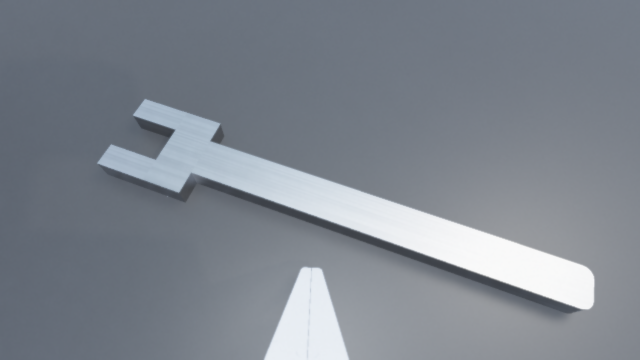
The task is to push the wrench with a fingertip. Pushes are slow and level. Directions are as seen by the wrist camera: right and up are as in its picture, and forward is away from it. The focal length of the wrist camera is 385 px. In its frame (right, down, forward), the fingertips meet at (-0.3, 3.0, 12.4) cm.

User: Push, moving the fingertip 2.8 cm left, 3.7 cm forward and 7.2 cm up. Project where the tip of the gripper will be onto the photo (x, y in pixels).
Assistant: (245, 79)

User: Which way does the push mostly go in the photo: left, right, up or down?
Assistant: up

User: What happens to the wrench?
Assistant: It slides, and turns clockwise by about 25° (seen from above).

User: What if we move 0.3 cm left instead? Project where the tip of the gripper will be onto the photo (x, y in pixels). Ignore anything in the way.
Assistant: (301, 272)
